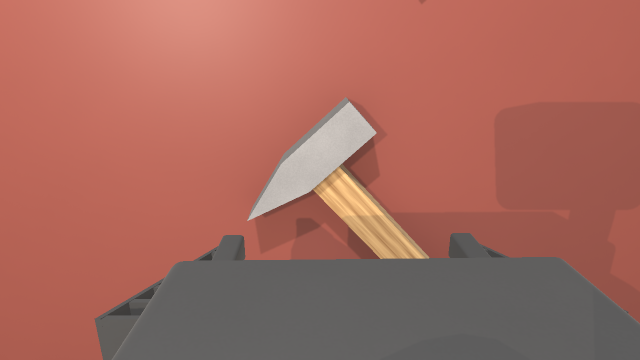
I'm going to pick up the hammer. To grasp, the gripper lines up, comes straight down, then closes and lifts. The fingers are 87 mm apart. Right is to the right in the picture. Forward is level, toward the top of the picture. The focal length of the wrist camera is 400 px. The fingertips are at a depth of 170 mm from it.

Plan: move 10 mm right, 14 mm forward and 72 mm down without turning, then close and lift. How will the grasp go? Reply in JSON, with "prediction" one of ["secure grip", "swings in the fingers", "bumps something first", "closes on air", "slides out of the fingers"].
{"prediction": "bumps something first"}

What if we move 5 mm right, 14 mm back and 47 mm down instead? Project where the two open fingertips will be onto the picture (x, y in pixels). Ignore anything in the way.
[268, 228] and [427, 227]

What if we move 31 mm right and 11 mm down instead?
[318, 235] and [509, 233]

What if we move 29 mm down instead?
[254, 219] and [430, 218]

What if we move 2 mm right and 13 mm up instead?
[244, 262] and [464, 259]

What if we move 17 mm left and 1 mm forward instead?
[204, 245] and [409, 243]

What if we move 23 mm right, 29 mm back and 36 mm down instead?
[302, 264] and [464, 262]

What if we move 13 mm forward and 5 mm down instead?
[244, 214] and [448, 212]

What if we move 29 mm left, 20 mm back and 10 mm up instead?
[174, 301] and [383, 298]
